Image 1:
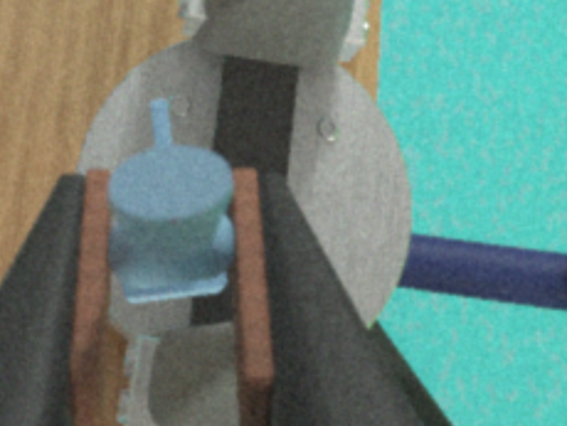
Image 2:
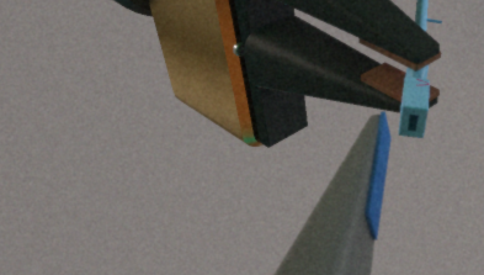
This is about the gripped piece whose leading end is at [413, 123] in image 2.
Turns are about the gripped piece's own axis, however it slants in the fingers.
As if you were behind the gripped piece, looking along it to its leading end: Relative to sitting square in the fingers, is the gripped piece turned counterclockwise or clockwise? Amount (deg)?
counterclockwise, 7 degrees

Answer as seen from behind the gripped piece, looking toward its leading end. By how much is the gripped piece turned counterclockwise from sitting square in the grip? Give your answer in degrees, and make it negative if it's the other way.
7
